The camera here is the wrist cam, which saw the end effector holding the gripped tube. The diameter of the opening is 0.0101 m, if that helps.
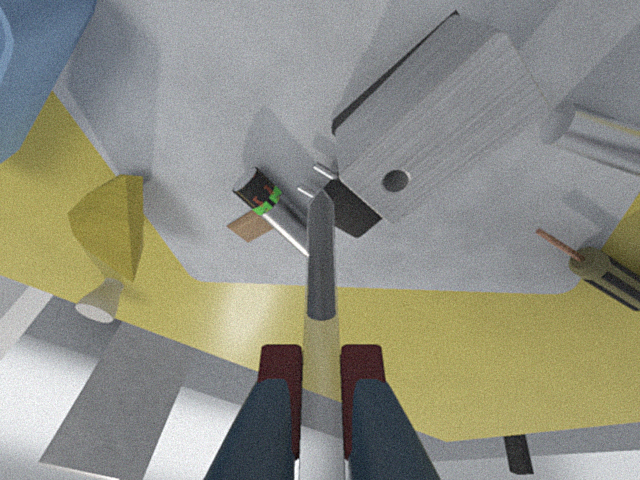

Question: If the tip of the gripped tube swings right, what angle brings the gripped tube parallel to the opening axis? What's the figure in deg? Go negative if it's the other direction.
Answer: -2

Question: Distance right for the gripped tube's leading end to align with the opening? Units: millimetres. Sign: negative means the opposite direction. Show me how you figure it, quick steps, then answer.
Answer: Tip at (320, 191), opening at (396, 182)
Gap along the axis ≈ 9.4 mm
Pushed straight in, it lands at (320, 178)
Its miss has a component of 73.3 px left
Scale that way ≈ 2.57 px/mm
Offset = 73.3 / 2.57 = 28.5 mm
Answer: 28.5

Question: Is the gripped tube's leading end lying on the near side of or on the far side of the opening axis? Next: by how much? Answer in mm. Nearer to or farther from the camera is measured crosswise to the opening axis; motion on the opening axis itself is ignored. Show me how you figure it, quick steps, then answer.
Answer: Tip at (320, 191), opening at (396, 182)
Gap along the axis ≈ 9.4 mm
Pushed straight in, it lands at (320, 178)
Its miss has a component of 18.8 px to the near side
Scale that way ≈ 2.24 px/mm
Offset = 18.8 / 2.24 = 8.4 mm
Answer: near side, 8.4 mm

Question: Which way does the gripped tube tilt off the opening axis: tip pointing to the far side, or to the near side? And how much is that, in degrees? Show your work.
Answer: Tip at (320, 191)
50 mm back along its center line: (321, 309)
If it were straight, that would be at (321, 293)
The difference has a component of 18.3 px to the far side
At about 2.61 px/mm, that's 18.3 / 2.61 = 7.0 mm
Its back end leans asin(7.0 / 50) = 8° that way, so its tip points to the near side
Answer: near side, 8 deg
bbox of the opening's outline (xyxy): [383, 170, 409, 193]
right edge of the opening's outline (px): (408, 179)
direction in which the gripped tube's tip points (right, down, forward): [0.00, -0.74, 0.68]
